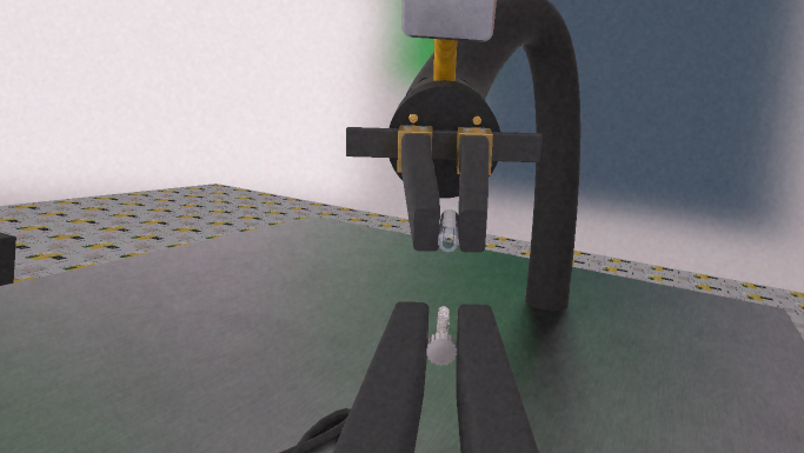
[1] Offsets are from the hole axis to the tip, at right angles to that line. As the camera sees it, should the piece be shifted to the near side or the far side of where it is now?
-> the near side
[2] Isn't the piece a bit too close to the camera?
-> No
